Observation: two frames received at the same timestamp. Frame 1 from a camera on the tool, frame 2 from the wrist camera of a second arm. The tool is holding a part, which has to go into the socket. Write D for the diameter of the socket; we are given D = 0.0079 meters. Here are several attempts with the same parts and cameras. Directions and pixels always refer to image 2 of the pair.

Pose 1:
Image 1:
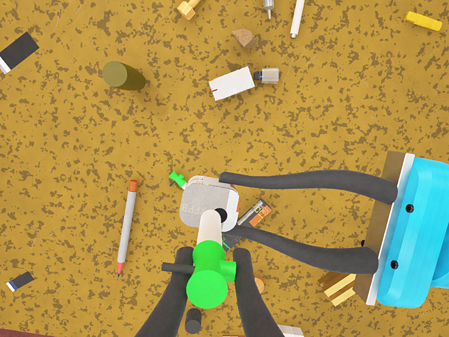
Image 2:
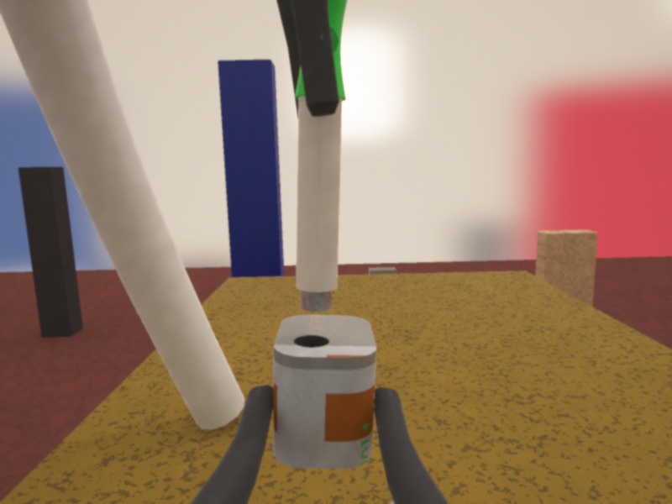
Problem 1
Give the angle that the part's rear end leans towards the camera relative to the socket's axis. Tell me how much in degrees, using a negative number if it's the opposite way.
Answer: 0.0

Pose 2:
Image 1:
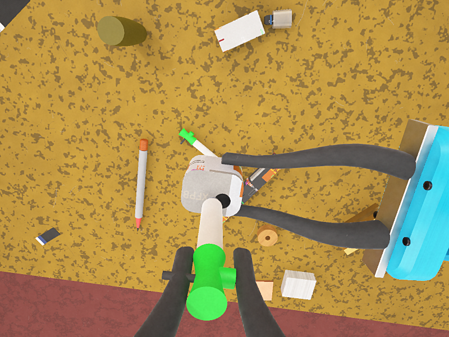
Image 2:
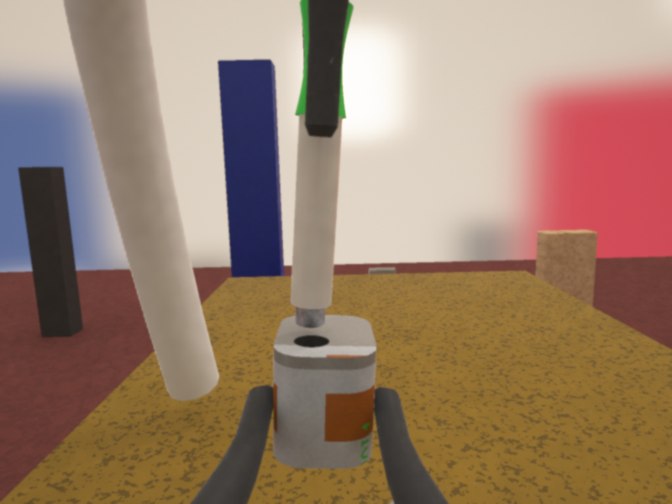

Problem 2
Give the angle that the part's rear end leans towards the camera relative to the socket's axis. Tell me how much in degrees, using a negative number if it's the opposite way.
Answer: 1.6

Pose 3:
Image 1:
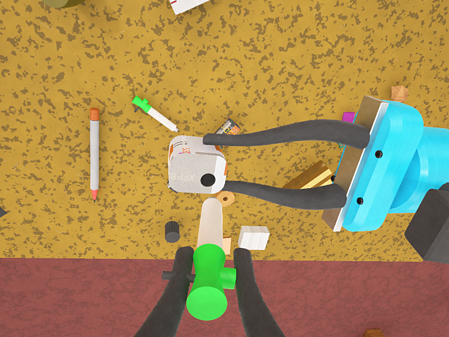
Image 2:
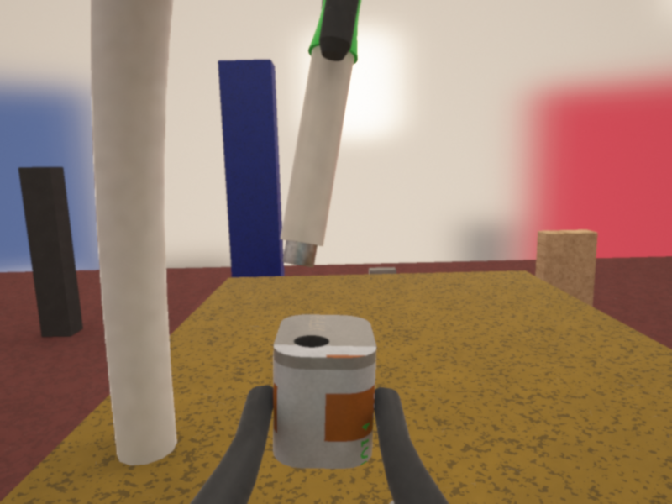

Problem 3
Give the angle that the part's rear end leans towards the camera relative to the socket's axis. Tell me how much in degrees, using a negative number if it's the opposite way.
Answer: -10.0
